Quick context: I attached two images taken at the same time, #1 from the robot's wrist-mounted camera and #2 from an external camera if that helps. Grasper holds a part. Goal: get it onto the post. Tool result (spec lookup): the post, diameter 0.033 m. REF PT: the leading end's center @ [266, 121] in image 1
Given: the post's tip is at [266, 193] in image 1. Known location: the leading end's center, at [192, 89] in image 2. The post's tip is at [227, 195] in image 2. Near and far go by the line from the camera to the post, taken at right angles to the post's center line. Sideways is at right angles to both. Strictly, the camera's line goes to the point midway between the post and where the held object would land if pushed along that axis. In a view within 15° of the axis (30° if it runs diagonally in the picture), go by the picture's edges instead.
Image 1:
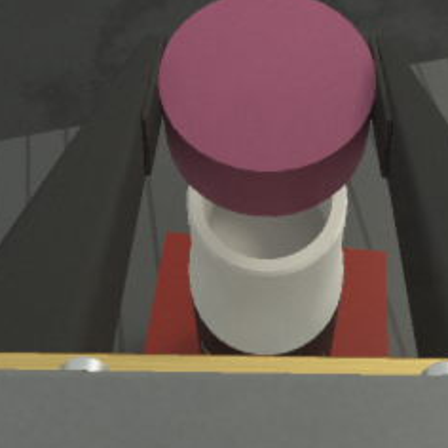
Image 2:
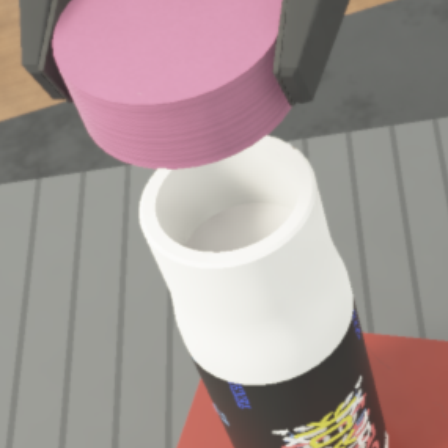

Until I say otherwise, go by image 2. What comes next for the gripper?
It's lined up and straight, so guide it straight on.
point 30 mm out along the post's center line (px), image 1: [267, 111]
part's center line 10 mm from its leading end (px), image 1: [267, 88]
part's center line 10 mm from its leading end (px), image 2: [176, 45]
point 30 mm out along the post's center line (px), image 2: [186, 79]
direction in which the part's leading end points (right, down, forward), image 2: [0.05, 0.62, 0.78]
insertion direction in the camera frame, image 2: [0.05, 0.62, 0.78]
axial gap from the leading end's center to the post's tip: 27.3 mm
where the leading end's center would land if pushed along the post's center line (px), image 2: [228, 193]
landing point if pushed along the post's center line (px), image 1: [266, 195]
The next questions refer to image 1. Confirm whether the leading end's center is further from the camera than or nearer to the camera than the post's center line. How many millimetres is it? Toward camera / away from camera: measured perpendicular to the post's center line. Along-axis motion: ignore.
0.3 mm nearer
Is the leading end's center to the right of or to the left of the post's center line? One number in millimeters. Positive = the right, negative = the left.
-0.1
